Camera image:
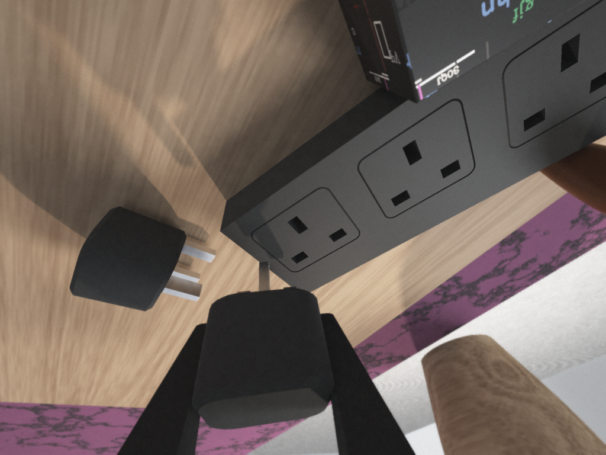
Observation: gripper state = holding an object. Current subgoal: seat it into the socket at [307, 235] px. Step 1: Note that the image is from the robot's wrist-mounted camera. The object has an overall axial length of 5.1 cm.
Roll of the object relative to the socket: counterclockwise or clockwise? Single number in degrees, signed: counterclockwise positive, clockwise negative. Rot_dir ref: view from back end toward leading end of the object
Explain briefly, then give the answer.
Across its leading end, its midline runs from (234, 280) to (296, 275)
Matched to the socket, that would run from (242, 291) to (290, 263)
So it's rolled about 36° clockwise
Final answer: -36
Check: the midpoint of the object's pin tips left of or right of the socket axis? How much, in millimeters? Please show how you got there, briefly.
Leading end at (265, 278), socket at (307, 235)
Gap along the axis ≈ 9.0 mm
Pushed straight in, it lands at (265, 263)
Its miss has a component of 44.5 px left
Scale that way ≈ 2.11 px/mm
Offset = 44.5 / 2.11 = 21.1 mm
Final answer: left, 21.1 mm
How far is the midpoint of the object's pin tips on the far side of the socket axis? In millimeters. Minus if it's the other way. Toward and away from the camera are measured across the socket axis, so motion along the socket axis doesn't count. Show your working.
Leading end at (265, 278), socket at (307, 235)
Gap along the axis ≈ 9.0 mm
Pushed straight in, it lands at (265, 263)
Its miss has a component of 23.8 px farther from the camera
Scale that way ≈ 1.52 px/mm
Offset = 23.8 / 1.52 = 15.7 mm
Final answer: 15.7
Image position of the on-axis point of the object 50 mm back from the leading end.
(267, 406)
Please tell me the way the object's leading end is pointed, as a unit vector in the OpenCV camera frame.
[-0.13, -0.62, 0.77]
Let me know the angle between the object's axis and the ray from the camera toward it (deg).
50°
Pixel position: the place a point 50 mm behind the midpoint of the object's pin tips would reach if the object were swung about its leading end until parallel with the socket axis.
(267, 406)
